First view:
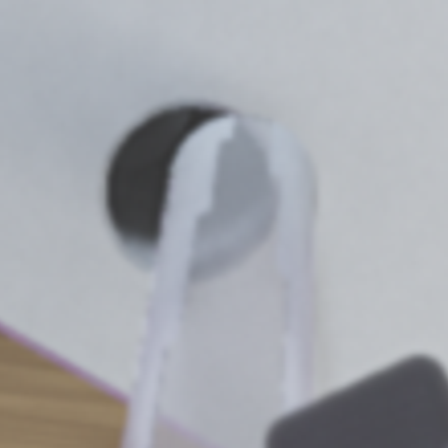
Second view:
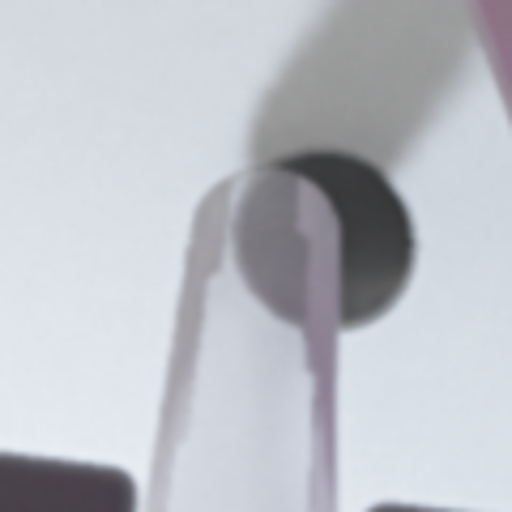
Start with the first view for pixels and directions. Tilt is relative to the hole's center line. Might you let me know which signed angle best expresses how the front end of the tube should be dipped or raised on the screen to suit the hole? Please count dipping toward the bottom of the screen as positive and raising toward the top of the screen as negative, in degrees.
+6°
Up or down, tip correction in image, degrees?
Down 6°
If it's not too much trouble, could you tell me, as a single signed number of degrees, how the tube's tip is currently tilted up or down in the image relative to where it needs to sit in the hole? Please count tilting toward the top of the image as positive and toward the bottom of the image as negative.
+6°
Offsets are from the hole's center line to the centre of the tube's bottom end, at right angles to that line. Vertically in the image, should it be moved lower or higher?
Lower
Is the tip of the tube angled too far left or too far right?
Too far right
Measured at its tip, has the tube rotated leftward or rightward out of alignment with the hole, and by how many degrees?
Rightward, 10°
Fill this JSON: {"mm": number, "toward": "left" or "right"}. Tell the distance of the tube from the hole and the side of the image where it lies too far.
{"mm": 3.1, "toward": "right"}
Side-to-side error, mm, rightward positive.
3.1 mm
